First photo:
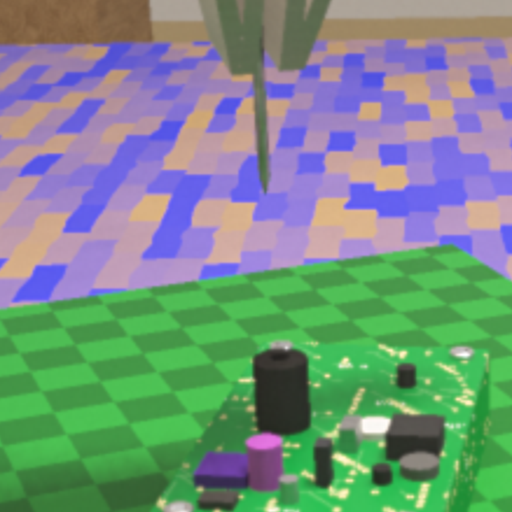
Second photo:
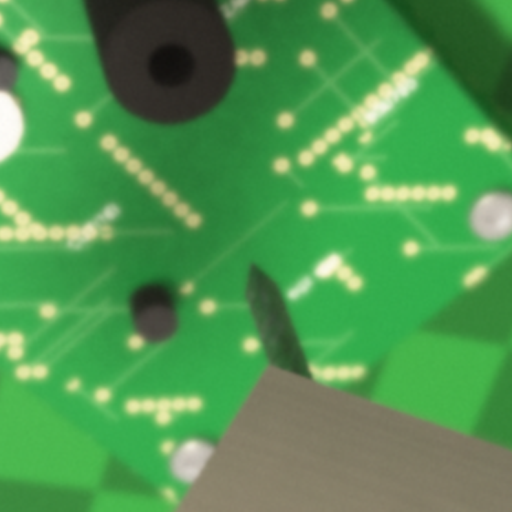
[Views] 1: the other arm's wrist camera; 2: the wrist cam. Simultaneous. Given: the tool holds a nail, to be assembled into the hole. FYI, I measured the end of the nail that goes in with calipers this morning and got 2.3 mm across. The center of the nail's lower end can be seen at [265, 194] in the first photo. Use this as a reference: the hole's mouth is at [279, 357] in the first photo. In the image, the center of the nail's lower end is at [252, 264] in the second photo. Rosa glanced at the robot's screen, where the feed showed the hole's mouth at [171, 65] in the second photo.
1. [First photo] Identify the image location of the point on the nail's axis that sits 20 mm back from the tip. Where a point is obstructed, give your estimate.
[259, 83]
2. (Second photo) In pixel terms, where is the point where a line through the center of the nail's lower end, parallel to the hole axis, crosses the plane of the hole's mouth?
[176, 54]
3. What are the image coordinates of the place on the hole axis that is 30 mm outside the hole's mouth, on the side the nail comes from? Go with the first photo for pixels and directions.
[271, 203]
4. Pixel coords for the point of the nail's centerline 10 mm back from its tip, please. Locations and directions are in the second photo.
[283, 349]
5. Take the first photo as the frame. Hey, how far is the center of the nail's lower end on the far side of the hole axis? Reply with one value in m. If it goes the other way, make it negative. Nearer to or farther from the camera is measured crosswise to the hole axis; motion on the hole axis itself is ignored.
-0.0002
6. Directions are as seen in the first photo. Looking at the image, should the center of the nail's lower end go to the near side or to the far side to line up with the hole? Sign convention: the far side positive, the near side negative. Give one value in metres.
0.0002
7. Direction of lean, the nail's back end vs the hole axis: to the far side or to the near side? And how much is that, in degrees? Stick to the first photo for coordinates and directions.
0 deg
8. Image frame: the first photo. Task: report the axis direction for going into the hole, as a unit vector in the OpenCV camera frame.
[0.01, 0.92, 0.39]
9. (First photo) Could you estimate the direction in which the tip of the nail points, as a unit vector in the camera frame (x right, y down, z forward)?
[0.01, 0.92, 0.38]
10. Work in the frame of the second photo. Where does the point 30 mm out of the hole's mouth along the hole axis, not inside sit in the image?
[241, 263]
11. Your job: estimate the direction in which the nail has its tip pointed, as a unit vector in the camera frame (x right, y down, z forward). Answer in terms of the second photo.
[-0.28, -0.62, 0.74]
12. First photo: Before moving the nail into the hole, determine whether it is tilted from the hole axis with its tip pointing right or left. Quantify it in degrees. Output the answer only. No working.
0 deg
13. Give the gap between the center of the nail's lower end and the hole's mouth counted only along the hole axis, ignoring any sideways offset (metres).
0.0318 m
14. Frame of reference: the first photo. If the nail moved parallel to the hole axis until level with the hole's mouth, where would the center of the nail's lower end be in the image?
[274, 357]
